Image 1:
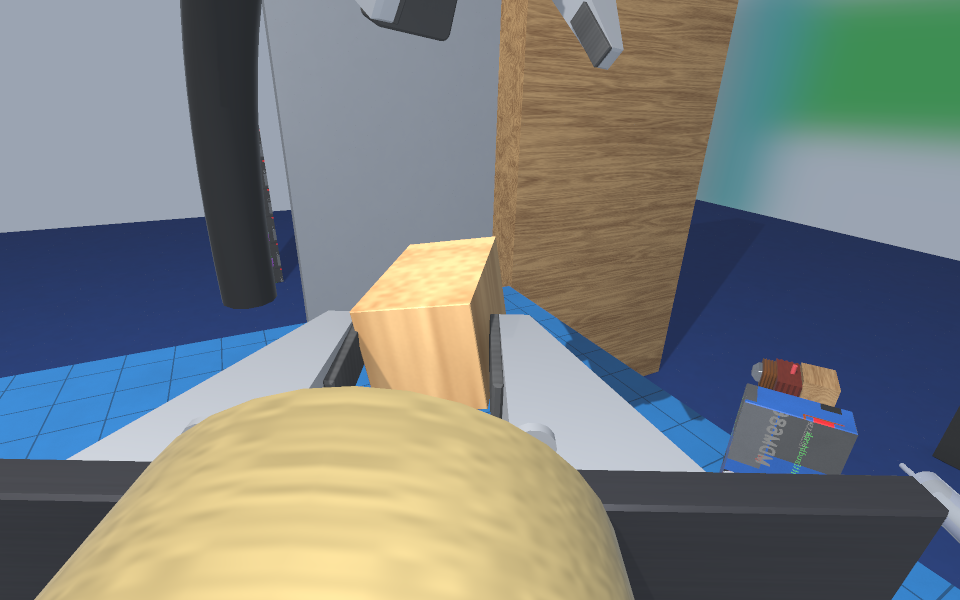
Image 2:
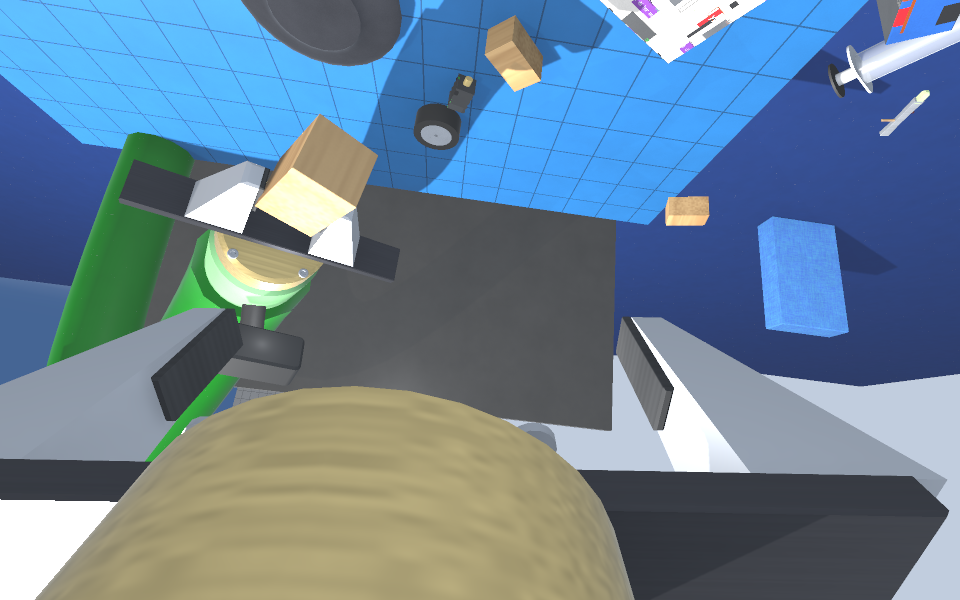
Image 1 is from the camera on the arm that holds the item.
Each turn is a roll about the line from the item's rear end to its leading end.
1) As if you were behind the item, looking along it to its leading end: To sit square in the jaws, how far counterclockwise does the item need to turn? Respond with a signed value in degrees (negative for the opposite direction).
-10

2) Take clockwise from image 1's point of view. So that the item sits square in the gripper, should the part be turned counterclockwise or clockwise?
clockwise

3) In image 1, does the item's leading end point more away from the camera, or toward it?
away

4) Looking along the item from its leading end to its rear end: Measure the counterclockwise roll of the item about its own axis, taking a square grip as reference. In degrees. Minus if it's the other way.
-10

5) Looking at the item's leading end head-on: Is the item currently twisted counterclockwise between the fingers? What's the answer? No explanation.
no
